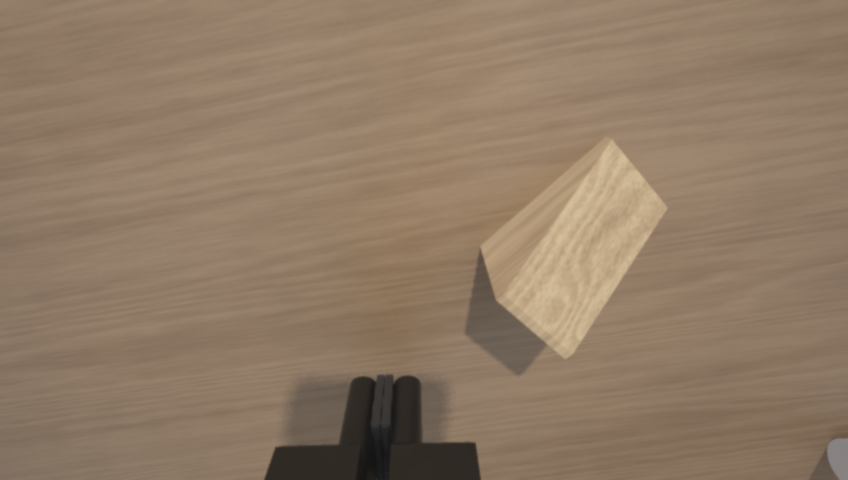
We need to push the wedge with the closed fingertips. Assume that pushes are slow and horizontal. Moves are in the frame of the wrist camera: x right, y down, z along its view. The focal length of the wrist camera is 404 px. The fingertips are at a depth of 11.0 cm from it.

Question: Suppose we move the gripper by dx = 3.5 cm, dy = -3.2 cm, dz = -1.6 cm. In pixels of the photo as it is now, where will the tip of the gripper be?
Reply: (530, 293)

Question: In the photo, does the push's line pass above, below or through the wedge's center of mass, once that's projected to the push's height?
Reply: Through it

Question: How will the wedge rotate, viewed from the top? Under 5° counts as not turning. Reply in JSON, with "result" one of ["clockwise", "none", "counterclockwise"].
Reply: {"result": "none"}
